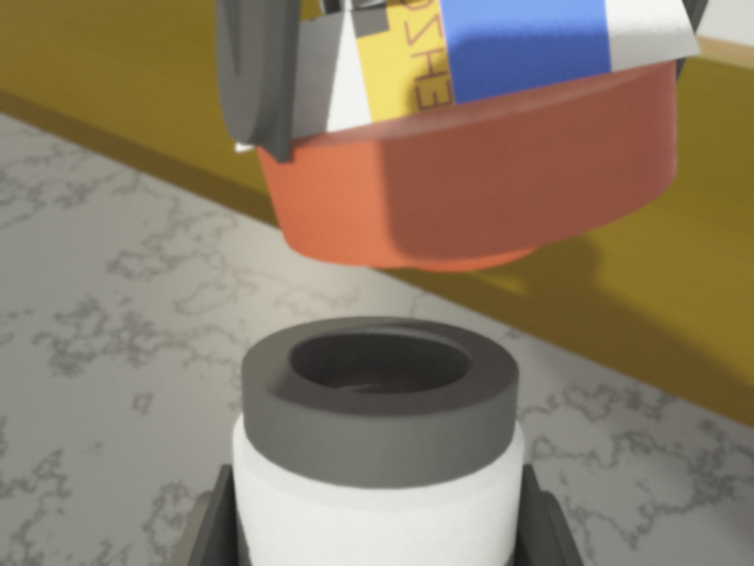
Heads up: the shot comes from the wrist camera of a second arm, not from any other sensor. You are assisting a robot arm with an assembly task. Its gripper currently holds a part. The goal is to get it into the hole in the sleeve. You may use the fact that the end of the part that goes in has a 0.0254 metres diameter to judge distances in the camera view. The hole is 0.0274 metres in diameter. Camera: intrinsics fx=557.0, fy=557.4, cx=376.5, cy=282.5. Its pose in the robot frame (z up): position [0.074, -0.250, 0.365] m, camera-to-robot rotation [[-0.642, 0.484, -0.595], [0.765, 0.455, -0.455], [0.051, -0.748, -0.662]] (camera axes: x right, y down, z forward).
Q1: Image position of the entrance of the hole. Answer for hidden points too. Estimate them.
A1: (380, 354)

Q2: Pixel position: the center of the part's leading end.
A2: (472, 239)

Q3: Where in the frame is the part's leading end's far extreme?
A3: (466, 217)

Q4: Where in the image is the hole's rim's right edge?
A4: (470, 359)

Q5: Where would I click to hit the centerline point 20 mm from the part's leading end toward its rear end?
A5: (453, 113)

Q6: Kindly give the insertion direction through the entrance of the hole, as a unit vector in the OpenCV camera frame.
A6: [-0.02, 0.97, 0.23]

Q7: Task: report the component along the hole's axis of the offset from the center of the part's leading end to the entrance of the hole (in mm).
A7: 16.6

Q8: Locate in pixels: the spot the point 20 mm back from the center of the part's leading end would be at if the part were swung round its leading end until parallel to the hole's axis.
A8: (480, 110)

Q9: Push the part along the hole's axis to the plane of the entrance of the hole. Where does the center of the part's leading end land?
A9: (466, 337)

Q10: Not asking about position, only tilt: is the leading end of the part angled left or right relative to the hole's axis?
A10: Right

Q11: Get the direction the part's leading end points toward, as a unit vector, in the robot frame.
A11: [0.07, 0.39, -0.92]

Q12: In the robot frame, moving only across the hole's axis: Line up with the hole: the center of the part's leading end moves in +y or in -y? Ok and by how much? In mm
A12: 6.4 mm -y

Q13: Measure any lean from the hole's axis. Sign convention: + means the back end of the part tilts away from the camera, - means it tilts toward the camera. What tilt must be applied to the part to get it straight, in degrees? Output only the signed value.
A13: +11

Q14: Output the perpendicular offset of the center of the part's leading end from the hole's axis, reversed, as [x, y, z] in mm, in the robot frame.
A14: [15.5, -6.4, 3.7]

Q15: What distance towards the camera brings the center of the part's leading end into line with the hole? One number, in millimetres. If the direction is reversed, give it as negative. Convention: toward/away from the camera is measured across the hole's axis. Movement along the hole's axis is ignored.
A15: 10.3

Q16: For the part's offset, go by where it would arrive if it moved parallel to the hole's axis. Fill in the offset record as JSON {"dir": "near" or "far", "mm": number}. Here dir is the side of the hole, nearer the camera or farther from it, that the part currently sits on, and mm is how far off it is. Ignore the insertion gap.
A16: {"dir": "far", "mm": 10.3}

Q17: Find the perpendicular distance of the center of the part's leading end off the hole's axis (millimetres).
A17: 17.2

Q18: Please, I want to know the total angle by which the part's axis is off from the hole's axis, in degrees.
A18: 16
